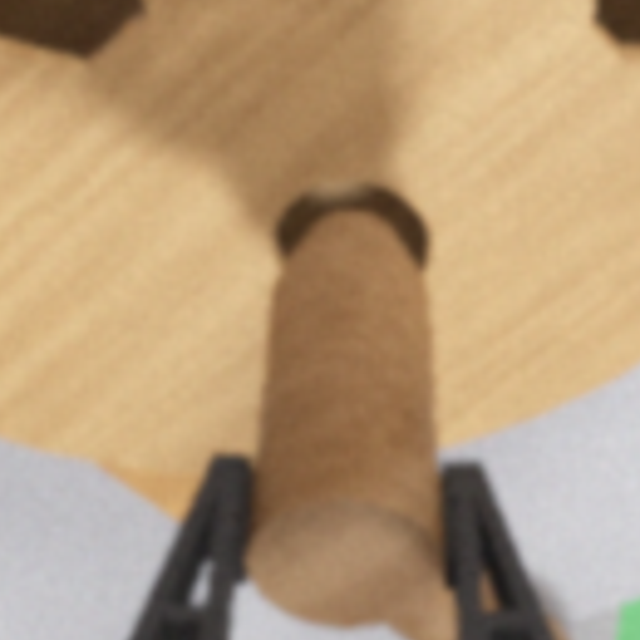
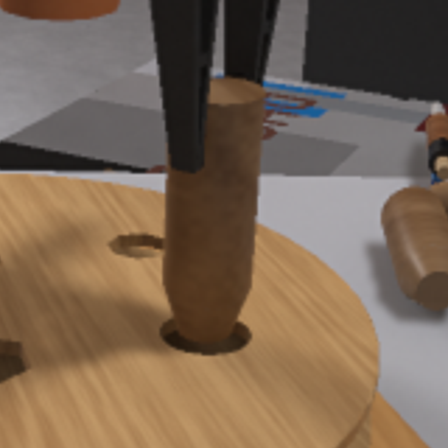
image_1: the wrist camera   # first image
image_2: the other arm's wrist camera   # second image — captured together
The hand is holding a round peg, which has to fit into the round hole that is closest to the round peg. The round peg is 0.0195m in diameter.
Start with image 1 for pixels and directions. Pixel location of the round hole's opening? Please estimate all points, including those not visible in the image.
[352, 247]
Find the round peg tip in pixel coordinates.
[351, 248]
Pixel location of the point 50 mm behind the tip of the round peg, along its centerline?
[345, 534]
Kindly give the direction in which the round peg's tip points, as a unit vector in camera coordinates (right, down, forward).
[-0.04, -0.45, 0.89]
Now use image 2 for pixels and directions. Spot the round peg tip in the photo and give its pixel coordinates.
[204, 330]
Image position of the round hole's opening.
[205, 333]
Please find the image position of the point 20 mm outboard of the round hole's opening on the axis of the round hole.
[209, 250]
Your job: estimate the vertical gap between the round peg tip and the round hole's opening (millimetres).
0.7 mm
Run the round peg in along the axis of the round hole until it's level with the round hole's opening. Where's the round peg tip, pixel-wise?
[204, 333]
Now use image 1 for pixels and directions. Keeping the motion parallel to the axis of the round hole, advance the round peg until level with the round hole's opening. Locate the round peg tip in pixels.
[351, 245]
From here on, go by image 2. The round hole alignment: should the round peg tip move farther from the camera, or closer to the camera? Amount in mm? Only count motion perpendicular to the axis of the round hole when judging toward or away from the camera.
Closer, 0.1 mm
